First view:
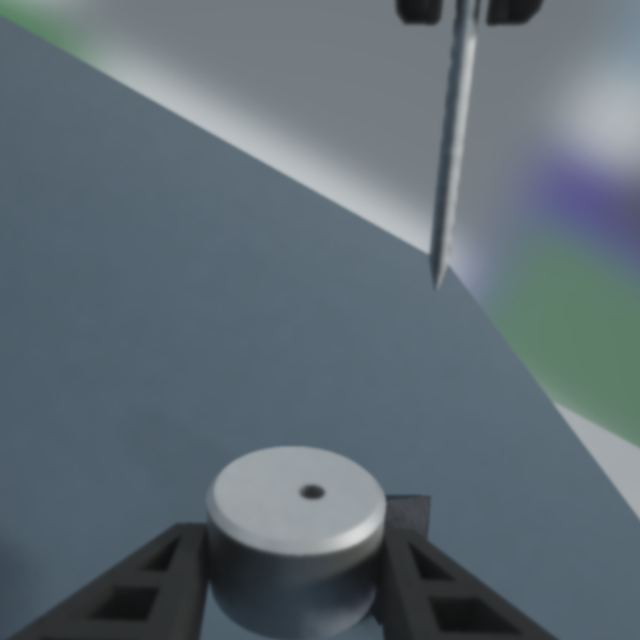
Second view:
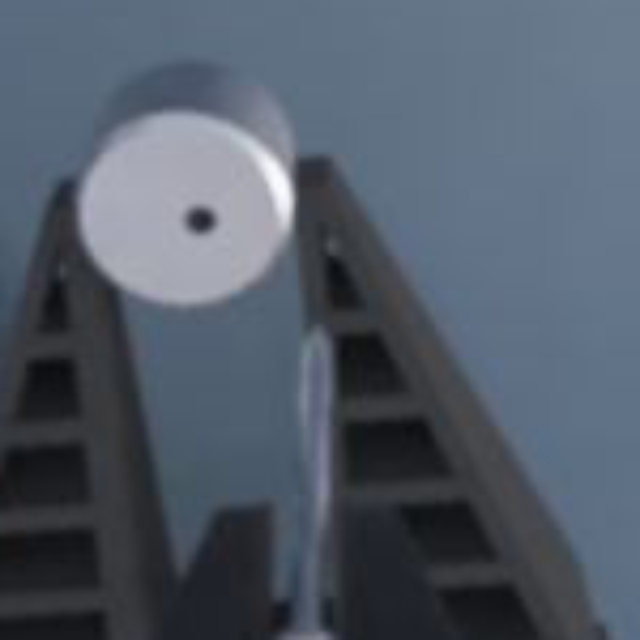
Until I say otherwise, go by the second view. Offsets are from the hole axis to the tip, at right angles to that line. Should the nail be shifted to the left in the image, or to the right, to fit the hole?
It should be shifted to the left.

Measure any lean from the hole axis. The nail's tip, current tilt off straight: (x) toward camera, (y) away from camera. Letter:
y

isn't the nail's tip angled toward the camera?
no

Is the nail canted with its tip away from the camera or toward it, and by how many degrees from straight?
Tip away from the camera, 3°

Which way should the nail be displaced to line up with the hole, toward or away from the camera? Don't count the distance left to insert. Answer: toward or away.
away

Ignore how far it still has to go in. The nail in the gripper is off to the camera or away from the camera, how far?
To the camera, 5.7 mm.
